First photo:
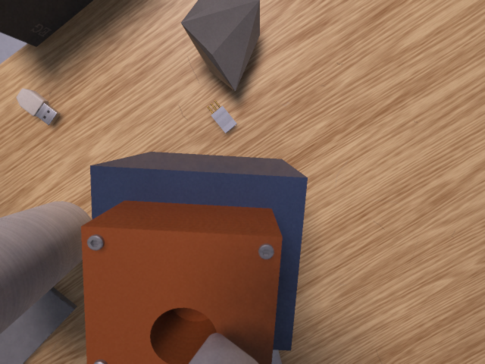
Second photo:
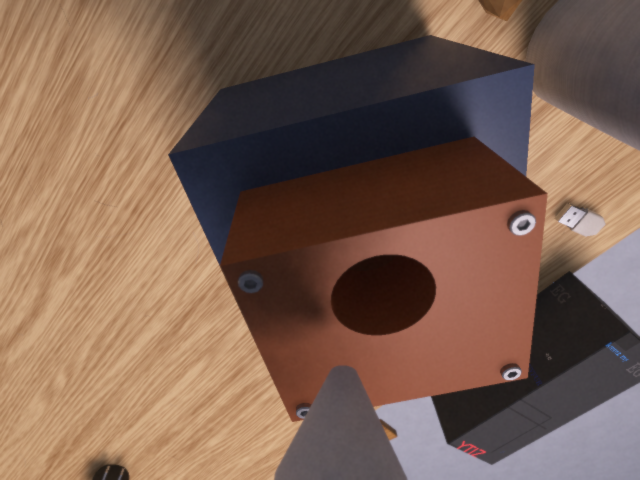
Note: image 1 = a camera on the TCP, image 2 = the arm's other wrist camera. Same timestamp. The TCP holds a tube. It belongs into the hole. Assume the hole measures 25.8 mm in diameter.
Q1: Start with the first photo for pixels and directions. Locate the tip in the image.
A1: (215,341)
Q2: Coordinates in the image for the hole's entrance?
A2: (183,338)
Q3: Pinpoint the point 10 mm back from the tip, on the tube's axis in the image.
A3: (217,362)
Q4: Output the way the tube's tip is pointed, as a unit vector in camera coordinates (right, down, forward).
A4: [-0.16, -0.08, 0.98]
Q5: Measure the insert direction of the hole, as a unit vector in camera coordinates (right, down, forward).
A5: [0.00, -0.17, 0.98]
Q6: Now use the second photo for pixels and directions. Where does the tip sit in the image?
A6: (343,372)
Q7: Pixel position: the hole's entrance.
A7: (383,297)
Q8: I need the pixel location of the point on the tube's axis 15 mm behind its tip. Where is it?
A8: (341,440)
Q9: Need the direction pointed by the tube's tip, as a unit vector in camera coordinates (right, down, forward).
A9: [0.07, -0.64, 0.76]
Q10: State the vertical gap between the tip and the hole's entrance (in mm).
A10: 12.2
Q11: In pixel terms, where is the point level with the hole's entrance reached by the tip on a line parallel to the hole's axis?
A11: (338,333)
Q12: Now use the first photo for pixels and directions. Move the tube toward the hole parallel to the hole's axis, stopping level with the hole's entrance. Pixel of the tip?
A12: (218,318)
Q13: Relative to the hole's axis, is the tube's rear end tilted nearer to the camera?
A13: yes
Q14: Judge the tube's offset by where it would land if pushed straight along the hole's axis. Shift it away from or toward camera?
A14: Away
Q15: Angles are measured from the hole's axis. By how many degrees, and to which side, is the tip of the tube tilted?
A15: 8° to the left
